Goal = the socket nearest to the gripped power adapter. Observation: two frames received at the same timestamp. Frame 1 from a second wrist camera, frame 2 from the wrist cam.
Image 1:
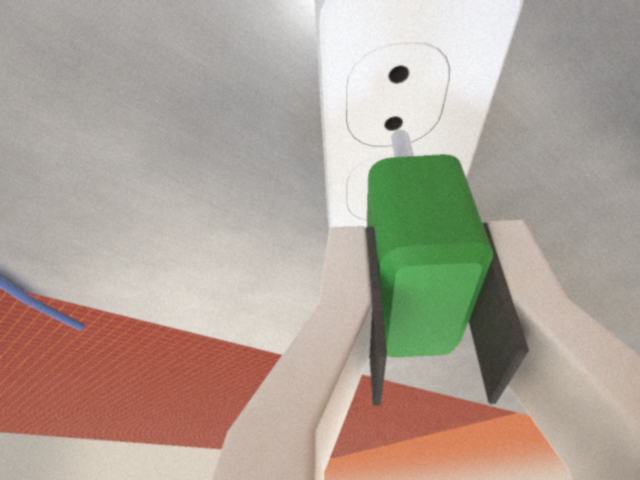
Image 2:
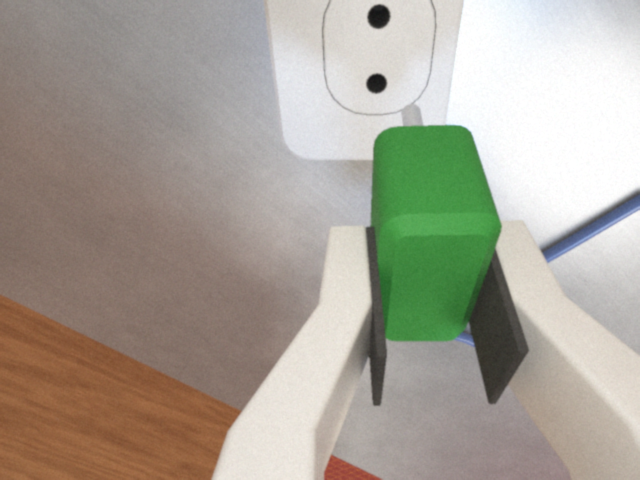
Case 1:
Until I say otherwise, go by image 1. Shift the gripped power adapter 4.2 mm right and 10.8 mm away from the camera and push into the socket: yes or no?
No. Tilt the gripped power adapter's back end 7.1° away from the camera, pivoting on its tip. Then make that move, and slide it straight in.
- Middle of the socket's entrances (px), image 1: (396, 100)
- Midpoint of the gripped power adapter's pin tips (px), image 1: (396, 166)
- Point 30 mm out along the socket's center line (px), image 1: (413, 169)
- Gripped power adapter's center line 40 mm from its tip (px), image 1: (424, 299)
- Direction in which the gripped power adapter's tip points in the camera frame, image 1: [-0.02, -0.76, 0.66]
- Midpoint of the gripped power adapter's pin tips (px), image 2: (406, 145)
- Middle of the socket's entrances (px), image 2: (377, 51)
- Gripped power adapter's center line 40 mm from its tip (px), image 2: (427, 278)
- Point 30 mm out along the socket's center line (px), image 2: (379, 96)
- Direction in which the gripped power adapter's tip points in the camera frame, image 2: [0.03, -0.75, 0.66]
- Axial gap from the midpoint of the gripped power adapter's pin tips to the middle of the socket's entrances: 37.0 mm
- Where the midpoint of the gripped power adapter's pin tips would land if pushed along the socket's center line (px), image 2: (399, 82)
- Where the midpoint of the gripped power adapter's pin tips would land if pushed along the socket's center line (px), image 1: (376, 77)

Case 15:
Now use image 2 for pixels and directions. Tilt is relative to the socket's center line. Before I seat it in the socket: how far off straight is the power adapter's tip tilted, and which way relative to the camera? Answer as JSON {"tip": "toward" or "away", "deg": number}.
{"tip": "toward", "deg": 6.9}
